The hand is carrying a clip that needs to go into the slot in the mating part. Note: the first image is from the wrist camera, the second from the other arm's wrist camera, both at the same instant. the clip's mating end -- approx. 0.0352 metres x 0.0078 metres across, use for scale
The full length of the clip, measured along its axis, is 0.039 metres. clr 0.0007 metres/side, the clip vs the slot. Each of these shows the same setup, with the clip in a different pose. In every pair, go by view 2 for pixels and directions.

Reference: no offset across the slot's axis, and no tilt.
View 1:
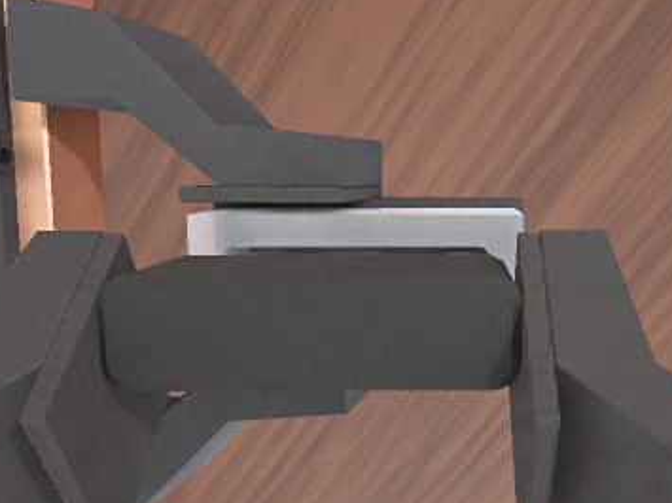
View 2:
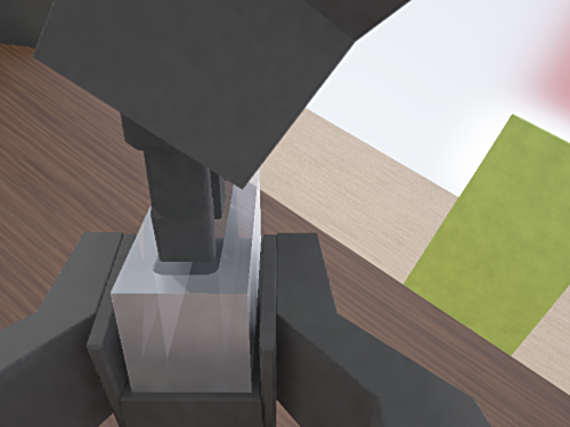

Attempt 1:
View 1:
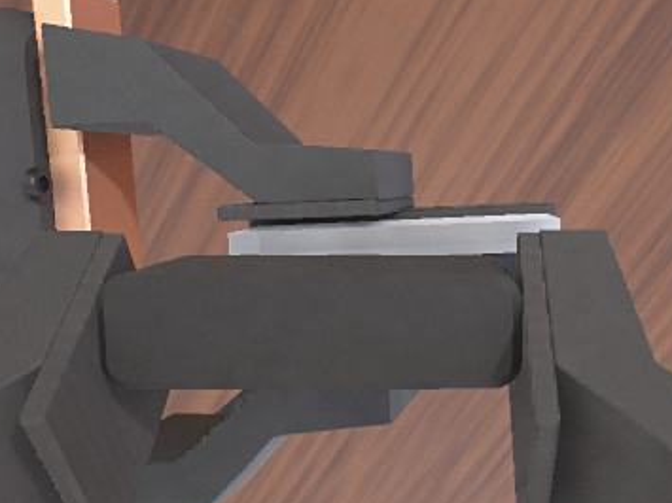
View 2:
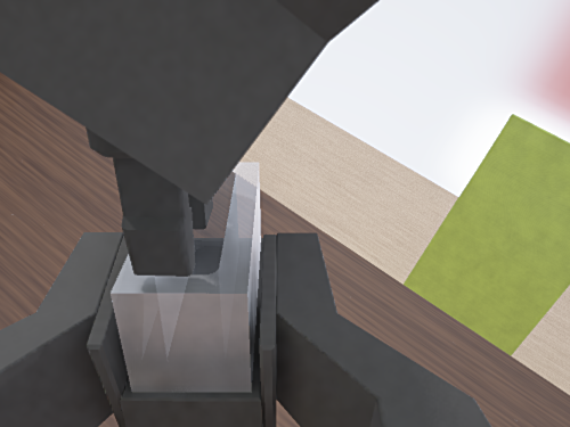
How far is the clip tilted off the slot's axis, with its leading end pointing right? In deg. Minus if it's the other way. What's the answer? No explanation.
0
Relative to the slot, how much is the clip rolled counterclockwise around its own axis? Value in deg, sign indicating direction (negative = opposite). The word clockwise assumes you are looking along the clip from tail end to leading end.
-2
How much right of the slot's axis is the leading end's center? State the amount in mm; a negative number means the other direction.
-2.6

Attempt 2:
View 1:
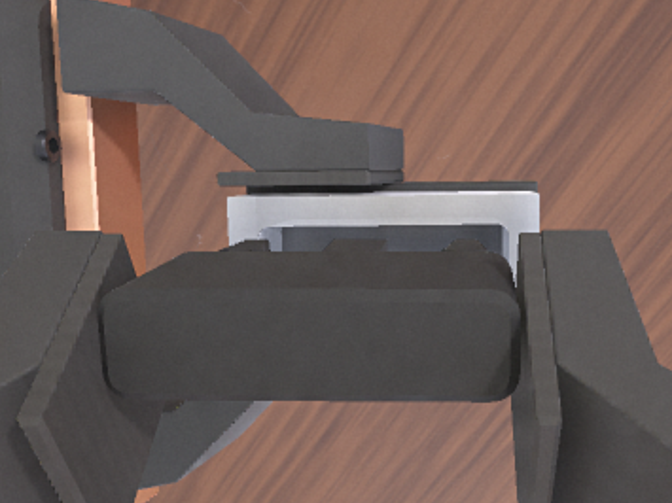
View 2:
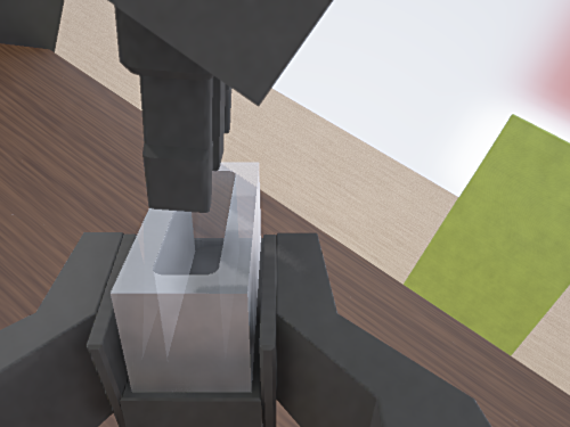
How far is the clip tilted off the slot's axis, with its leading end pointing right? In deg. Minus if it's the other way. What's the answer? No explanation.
-4
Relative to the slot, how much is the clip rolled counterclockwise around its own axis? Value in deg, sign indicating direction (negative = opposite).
-1

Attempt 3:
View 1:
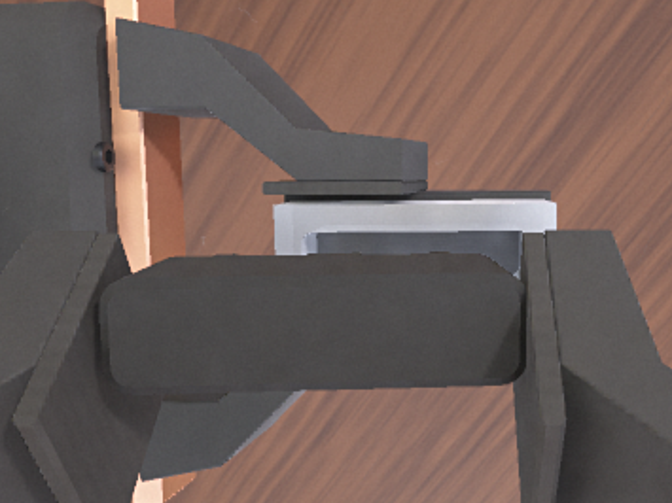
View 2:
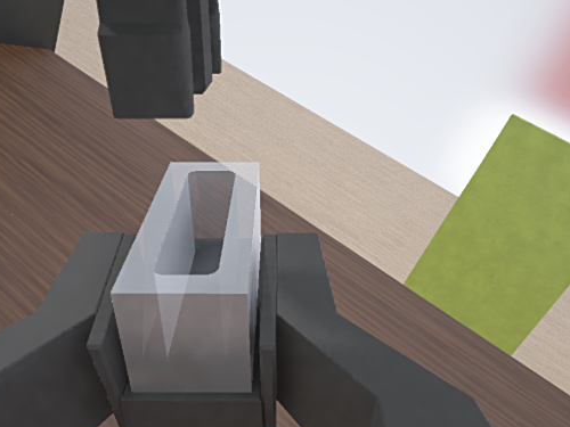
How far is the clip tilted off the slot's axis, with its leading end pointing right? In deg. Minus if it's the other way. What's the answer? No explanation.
-1
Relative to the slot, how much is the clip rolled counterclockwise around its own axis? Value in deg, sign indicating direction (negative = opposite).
0
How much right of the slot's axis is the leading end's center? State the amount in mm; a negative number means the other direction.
-1.4
